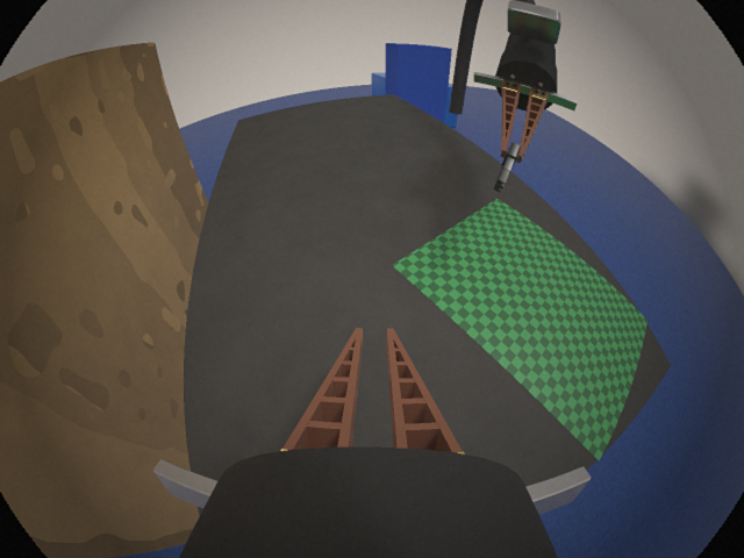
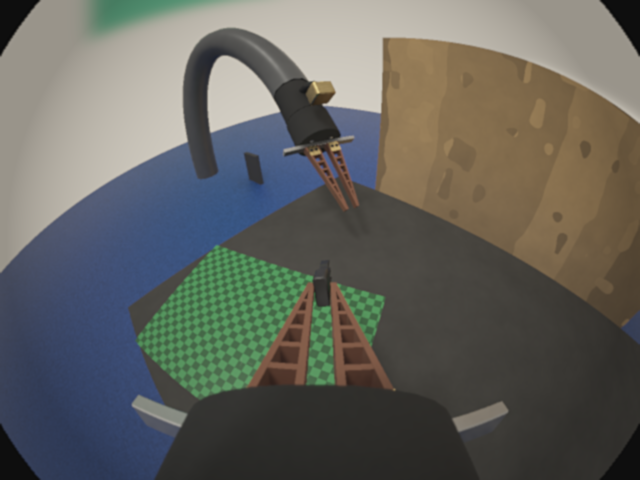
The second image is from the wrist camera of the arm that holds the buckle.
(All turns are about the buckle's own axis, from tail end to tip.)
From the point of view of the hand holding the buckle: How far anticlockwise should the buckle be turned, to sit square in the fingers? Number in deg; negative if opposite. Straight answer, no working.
-9.1

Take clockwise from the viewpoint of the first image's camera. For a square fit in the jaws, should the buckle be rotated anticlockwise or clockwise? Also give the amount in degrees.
anticlockwise, 9.1 degrees

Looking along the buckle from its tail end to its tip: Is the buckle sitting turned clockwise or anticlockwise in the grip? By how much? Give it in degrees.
anticlockwise, 9.1 degrees
